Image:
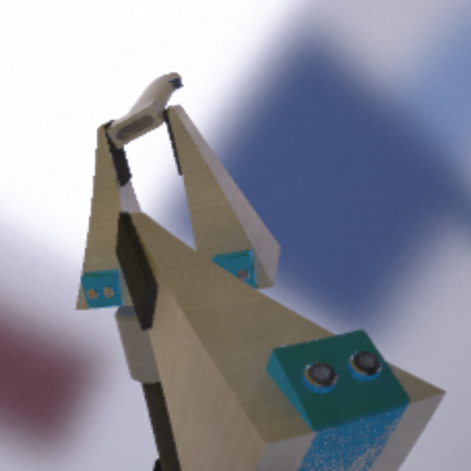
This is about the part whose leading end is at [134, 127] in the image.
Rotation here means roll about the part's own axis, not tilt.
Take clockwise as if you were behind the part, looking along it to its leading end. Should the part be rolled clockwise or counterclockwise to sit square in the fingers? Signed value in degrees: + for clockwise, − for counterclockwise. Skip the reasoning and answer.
-15
